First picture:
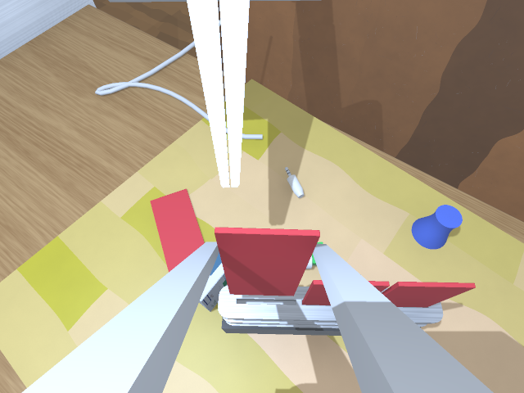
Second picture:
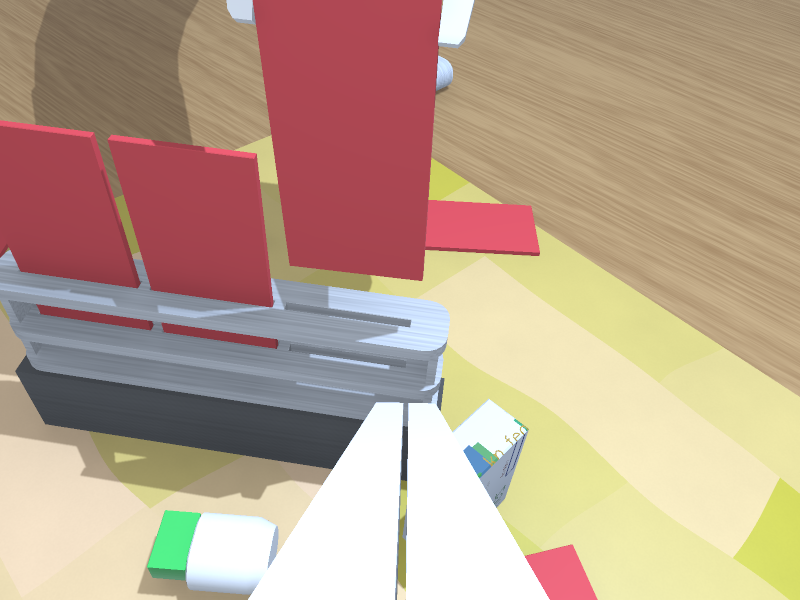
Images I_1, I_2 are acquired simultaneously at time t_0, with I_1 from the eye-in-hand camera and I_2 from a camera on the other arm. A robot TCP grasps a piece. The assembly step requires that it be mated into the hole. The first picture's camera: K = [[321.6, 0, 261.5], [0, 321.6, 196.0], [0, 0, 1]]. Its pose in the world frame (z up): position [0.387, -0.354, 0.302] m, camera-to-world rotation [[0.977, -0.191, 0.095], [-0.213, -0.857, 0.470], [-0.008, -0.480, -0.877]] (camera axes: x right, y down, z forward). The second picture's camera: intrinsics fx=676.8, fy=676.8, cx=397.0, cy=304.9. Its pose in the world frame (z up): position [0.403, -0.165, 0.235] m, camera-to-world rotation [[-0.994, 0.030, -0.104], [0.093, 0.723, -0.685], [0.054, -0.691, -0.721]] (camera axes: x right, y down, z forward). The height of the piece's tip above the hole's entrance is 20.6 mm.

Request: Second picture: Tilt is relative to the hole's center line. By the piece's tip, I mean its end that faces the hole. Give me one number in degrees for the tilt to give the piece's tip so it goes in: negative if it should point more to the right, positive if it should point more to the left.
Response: +2°
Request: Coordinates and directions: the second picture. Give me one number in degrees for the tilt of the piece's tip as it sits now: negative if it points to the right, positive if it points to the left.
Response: -2°
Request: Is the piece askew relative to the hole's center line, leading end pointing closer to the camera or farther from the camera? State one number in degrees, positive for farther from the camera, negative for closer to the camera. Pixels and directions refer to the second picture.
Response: +2
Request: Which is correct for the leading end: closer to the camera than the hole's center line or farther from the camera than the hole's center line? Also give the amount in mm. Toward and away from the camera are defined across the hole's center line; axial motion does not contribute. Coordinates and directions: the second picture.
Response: 1.6 mm closer
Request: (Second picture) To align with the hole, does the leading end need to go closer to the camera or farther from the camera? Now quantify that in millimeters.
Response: 1.6 mm farther
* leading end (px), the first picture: (261, 293)
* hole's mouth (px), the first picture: (266, 301)
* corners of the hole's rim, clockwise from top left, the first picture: (236, 298), (295, 299), (296, 304), (236, 303)
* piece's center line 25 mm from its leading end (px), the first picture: (262, 282)
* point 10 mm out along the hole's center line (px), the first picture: (266, 298)
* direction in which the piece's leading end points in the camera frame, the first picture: [-0.02, 0.51, 0.86]
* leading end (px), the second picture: (356, 270)
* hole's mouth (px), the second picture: (347, 314)
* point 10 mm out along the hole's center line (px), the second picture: (347, 292)
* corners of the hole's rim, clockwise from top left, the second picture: (286, 302), (410, 319), (409, 326), (284, 308)
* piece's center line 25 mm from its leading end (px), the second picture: (353, 205)
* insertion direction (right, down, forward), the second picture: [-0.05, 0.69, 0.72]
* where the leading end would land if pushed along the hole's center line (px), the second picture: (355, 318)
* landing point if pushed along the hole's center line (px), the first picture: (262, 299)
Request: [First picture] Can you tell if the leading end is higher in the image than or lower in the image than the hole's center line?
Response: higher
